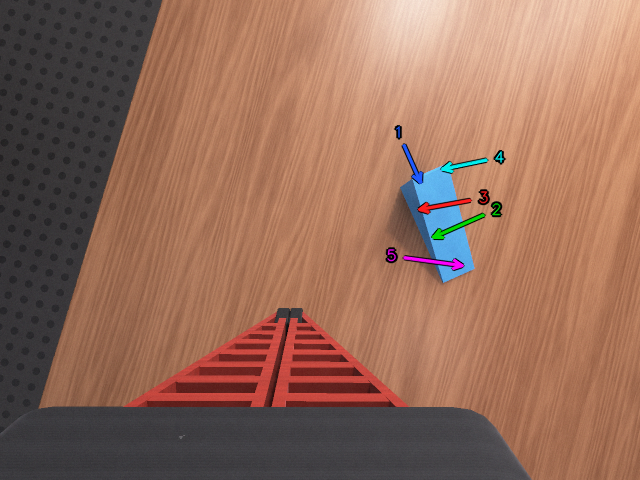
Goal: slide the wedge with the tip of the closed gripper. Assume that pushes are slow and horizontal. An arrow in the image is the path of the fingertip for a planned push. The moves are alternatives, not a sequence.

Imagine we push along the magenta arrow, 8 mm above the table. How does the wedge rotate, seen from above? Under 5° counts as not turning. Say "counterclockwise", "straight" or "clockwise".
counterclockwise

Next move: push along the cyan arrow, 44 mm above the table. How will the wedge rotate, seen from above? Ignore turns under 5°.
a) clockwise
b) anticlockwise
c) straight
b
